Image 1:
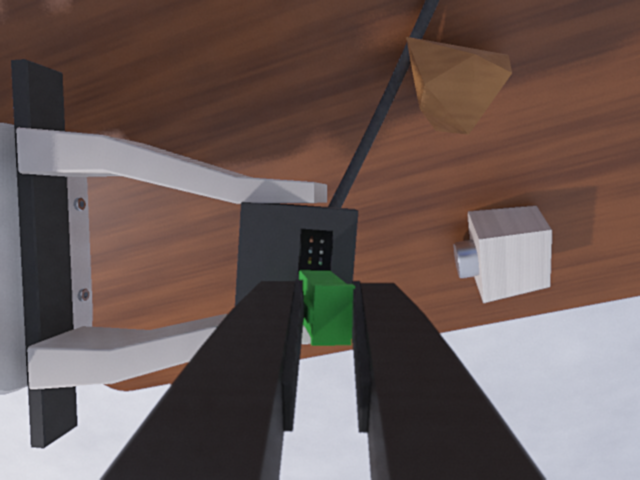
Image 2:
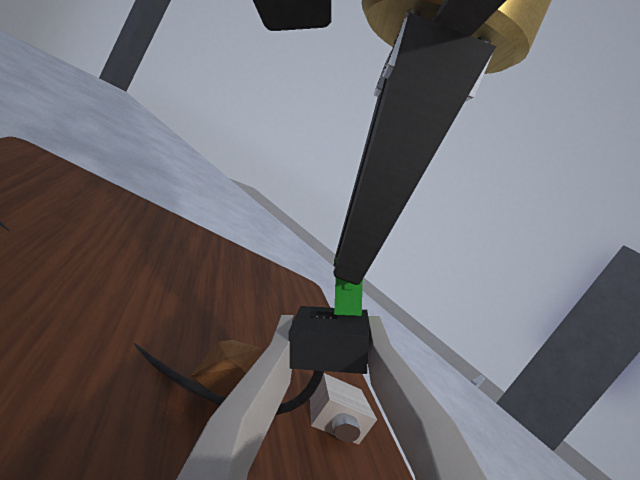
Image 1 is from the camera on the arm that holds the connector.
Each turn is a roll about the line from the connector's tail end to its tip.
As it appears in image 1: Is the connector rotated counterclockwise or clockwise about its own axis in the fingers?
clockwise
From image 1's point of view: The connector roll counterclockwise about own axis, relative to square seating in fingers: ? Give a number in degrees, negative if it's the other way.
-2
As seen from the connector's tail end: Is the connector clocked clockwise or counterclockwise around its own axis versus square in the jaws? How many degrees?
clockwise, 2 degrees
